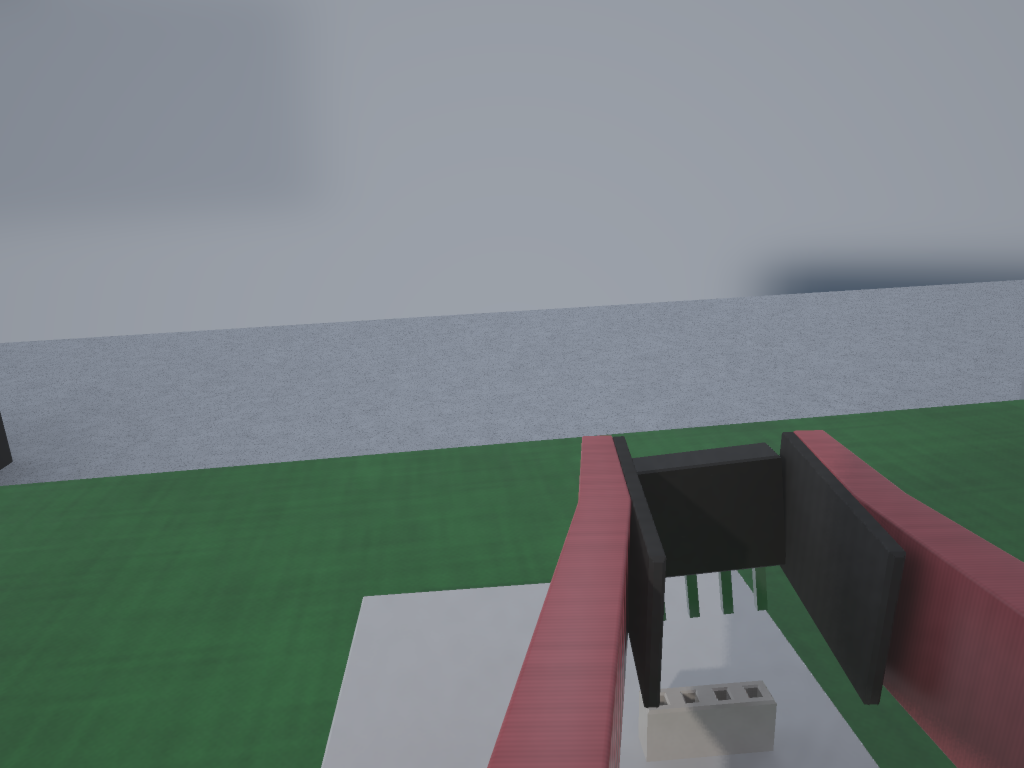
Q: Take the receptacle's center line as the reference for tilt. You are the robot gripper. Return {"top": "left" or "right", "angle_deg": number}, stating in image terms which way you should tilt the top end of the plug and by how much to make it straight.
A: {"top": "right", "angle_deg": 6}
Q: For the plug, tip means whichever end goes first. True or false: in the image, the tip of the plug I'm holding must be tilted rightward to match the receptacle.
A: False
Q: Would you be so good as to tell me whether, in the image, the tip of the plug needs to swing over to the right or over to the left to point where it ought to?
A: It needs to swing 6° over to the left.
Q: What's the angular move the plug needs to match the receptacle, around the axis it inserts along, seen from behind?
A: 5 degrees counterclockwise
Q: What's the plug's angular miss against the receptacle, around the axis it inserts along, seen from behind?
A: 5 degrees clockwise
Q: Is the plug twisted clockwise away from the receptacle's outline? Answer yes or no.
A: Yes
